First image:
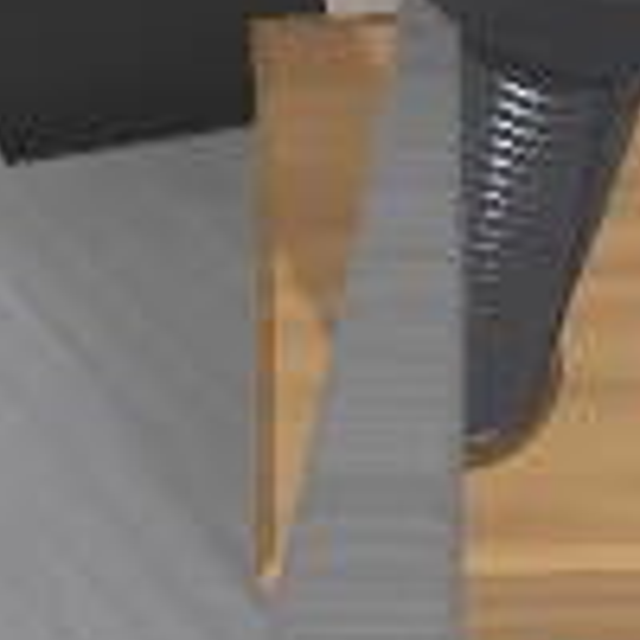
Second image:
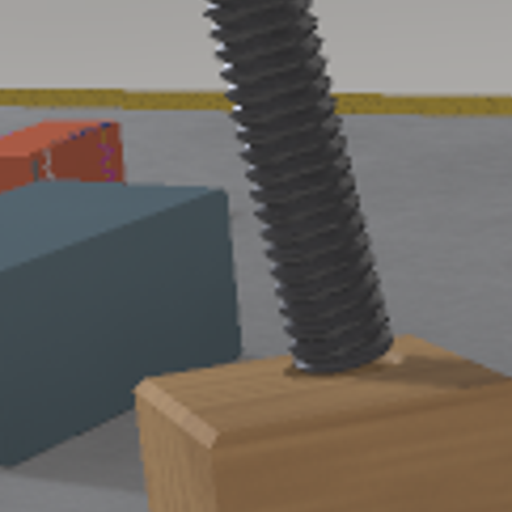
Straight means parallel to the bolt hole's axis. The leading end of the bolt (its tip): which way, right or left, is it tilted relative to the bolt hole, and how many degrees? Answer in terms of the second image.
Right, 7°
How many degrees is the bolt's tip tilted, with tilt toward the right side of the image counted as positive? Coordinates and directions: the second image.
7°
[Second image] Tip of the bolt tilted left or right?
Right
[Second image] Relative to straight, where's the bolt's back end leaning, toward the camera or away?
It's leaning toward the camera.
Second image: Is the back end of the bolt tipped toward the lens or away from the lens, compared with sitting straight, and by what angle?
Toward the lens, 9°
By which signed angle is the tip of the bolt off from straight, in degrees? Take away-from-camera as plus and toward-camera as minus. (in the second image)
+9°
